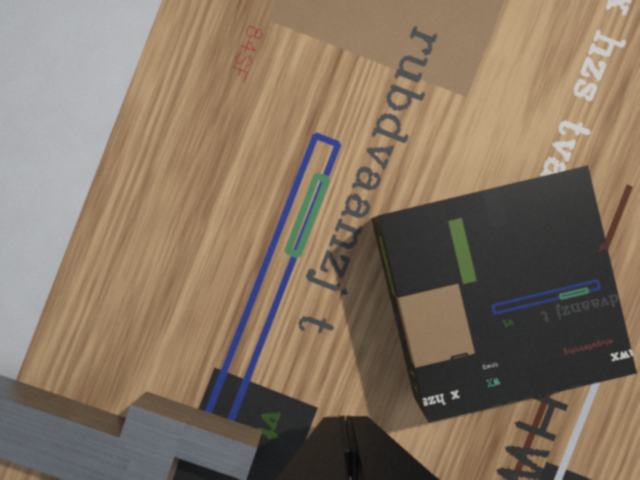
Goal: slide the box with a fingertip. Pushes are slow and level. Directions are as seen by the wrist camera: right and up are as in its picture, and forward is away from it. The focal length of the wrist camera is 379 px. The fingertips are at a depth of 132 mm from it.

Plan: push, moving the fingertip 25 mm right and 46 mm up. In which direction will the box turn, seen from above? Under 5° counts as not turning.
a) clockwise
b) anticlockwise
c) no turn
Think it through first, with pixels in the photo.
The push goes from [345, 428] to [418, 296].
In the photo, it goes mostly up.
The center of mass is at [494, 290]. Projected to the push's height, it's at [501, 292].
The push's line passes left of the center of mass.
Pushing up, left of the center of mass, turns it clockwise.
Answer: a
